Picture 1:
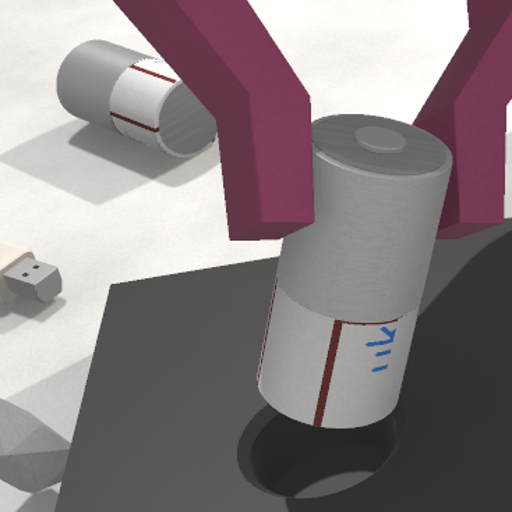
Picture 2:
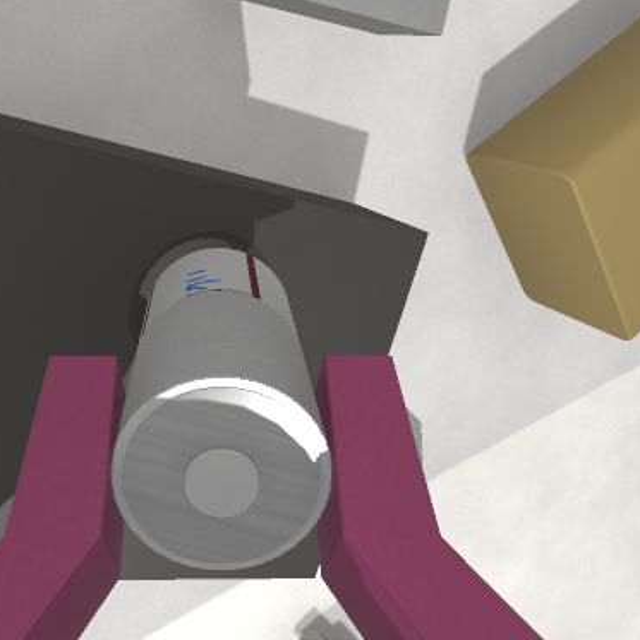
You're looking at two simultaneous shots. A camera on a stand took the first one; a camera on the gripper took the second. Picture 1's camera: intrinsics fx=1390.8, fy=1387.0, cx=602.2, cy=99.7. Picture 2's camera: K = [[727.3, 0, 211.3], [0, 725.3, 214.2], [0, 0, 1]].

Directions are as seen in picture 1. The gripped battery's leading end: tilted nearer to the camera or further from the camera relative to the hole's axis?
Nearer

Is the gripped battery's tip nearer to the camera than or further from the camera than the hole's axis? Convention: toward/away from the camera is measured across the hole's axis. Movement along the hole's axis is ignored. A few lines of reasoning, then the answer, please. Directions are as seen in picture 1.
Picture 1: leading end at (328, 387), hole at (321, 435)
Picture 2: leading end at (218, 315), hole at (205, 307)
Let g be the gap along the axis, d the offset away from picture 1's camera, and s the offset to the right in picture 1
s ≈ 3.3 mm
In picture 1 it looks 8.0 mm out along the axis: 0.75 g + 0.66 d - 0.01 s = 8.0
In picture 2 it looks -0.5 mm across the axis (down is positive): 0.76 d + 0.65 s = -0.5
Solving: g = 13.8 mm, d = -3.5 mm
Answer: Nearer

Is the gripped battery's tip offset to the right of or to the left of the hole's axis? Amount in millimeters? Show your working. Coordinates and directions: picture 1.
Leading end at (328, 387), hole at (321, 435)
Gap along the axis ≈ 13.6 mm
Pushed straight in, it lands at (341, 442)
Its miss has a component of 17.9 px to the right
Scale that way ≈ 5.43 px/mm
Offset = 17.9 / 5.43 = 3.3 mm
Answer: 3.3 mm right

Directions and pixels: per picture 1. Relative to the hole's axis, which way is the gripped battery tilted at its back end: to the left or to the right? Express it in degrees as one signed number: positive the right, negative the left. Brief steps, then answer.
Leading end at (328, 387)
50 mm back along its center line: (379, 143)
If it were straight, that would be at (271, 160)
The difference has a component of 109.9 px to the right
At about 6.02 px/mm, that's 109.9 / 6.02 = 18.3 mm
Its back end leans asin(18.3 / 50) = 21° that way, so its leading end points to the left
Answer: 21
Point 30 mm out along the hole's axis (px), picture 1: (289, 312)
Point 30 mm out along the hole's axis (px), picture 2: (271, 369)
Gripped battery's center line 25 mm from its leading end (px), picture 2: (219, 378)
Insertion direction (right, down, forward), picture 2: [-0.37, -0.23, 0.90]
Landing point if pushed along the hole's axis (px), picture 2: (192, 291)

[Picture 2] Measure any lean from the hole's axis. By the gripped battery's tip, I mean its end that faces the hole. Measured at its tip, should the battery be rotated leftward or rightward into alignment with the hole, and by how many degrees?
Leftward, 22°

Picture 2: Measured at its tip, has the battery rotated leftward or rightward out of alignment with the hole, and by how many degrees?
Rightward, 22°
